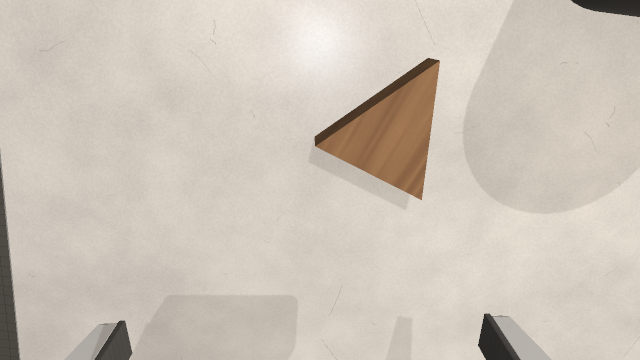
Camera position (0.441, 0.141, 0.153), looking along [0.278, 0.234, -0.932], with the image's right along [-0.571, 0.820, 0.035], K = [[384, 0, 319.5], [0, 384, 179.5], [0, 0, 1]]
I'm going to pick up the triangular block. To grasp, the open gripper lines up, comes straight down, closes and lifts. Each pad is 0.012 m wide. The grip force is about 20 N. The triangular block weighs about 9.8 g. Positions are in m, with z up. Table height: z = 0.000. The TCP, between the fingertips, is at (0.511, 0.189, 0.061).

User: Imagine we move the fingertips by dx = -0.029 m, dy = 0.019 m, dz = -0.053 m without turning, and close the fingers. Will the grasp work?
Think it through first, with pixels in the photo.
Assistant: Open fingertips: (256, 215) and (505, 213)
Their height above the table: 0.008 m
Way in: clear.
Between the pads: nothing. They close 0.003 m to the side of it.
Answer: No.

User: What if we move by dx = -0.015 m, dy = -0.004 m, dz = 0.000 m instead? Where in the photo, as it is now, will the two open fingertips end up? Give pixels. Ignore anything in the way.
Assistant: (139, 296) and (505, 290)

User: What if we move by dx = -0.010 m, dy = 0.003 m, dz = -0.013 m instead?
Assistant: (168, 288) and (490, 282)

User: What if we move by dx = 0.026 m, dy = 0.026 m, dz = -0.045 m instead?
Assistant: (203, 323) and (439, 319)

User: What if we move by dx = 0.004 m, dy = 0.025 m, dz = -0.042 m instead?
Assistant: (224, 294) and (474, 290)
